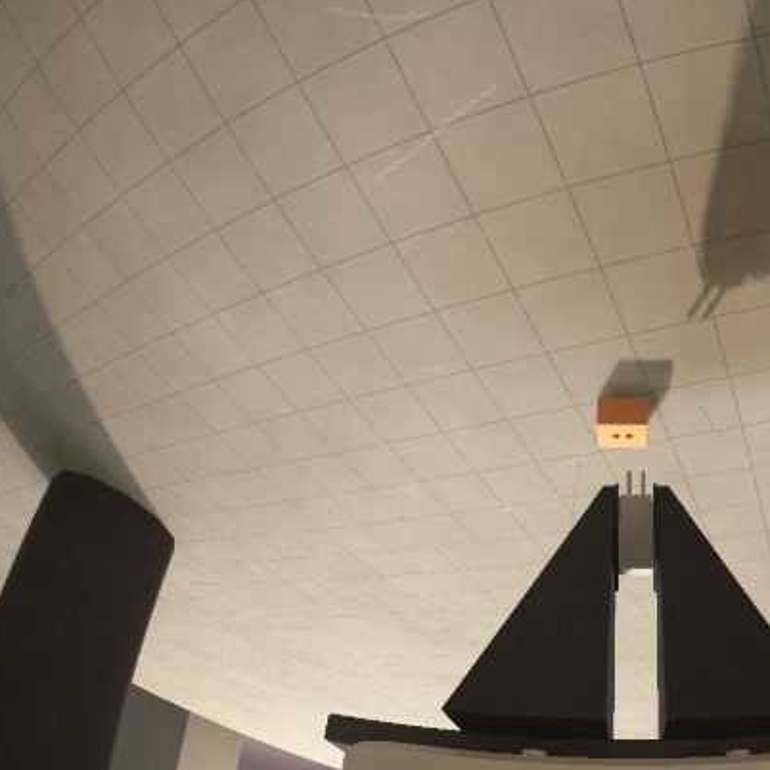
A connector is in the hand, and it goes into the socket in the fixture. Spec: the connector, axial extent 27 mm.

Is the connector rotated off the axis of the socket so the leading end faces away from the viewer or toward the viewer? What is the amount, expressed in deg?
Toward, 5°

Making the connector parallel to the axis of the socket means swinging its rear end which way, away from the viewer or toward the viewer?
Toward

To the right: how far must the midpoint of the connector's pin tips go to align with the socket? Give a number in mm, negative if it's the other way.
-3.5

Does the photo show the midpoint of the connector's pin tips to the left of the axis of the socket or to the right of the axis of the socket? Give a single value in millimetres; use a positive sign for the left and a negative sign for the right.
-3.5

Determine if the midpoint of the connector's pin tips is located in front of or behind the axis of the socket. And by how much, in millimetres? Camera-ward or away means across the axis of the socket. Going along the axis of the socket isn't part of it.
In front, 0.3 mm

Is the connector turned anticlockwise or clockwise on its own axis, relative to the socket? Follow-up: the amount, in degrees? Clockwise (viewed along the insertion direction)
Can't tell exactly from this view: somewhere between 20° clockwise and 19° anticlockwise. A closer look or another angle would help.

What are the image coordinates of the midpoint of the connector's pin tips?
(636, 472)

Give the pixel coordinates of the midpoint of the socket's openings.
(622, 436)

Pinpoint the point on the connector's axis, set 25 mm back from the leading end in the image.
(635, 564)

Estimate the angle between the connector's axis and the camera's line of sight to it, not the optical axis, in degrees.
60°

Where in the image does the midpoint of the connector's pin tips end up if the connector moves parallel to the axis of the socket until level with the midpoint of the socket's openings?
(636, 435)

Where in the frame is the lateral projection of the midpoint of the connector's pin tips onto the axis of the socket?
(622, 472)
